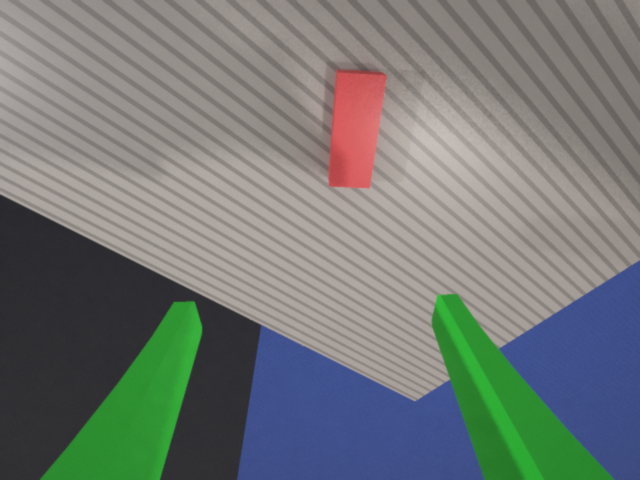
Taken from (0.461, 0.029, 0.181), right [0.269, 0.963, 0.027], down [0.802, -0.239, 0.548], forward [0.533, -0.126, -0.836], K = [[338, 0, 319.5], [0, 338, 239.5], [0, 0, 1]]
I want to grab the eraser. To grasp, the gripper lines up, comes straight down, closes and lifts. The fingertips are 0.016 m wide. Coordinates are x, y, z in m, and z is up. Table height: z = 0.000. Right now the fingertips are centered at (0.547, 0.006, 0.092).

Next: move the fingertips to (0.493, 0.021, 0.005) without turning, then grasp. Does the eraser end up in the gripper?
Yes

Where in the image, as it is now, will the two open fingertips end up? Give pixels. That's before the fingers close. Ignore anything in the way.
(225, 101) and (401, 98)

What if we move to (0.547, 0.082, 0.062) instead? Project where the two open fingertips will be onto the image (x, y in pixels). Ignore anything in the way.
(389, 222) and (598, 217)

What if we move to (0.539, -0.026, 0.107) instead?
(82, 353) and (347, 345)

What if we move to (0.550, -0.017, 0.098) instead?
(140, 345) and (378, 338)

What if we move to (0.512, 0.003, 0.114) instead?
(100, 289) and (438, 279)
